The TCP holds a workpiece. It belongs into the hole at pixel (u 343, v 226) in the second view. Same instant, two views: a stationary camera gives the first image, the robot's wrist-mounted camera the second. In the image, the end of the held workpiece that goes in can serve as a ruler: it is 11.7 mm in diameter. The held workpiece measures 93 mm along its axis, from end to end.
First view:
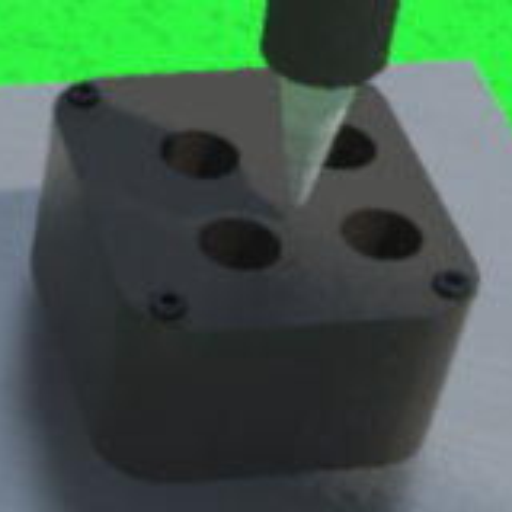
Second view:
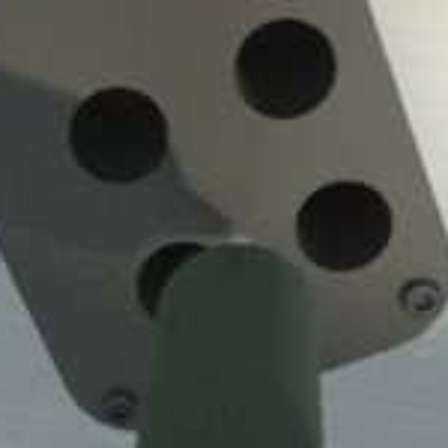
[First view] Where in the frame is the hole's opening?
(381, 234)

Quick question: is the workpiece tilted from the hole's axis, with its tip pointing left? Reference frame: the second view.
No

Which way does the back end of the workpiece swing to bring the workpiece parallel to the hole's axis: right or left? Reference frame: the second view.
Right

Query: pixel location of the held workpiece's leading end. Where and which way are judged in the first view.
(297, 199)

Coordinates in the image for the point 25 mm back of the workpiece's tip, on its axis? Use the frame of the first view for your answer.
(326, 39)

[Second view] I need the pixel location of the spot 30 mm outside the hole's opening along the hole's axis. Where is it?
(370, 332)

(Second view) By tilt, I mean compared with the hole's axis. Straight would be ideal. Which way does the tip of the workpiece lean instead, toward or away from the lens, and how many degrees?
Away from the lens, 3.0°

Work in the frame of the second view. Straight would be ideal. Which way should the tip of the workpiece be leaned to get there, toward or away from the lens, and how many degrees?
Toward the lens, 3.0°

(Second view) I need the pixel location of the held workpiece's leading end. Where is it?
(240, 244)

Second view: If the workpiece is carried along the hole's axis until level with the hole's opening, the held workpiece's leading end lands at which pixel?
(238, 232)

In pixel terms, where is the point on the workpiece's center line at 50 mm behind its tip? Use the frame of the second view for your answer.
(231, 427)

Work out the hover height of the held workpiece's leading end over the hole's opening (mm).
3.8 mm

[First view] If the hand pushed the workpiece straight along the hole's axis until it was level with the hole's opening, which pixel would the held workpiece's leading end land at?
(291, 221)

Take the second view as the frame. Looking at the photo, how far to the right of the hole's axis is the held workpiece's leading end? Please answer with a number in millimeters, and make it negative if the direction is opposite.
-12.8

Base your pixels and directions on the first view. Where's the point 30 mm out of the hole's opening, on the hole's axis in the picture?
(436, 50)
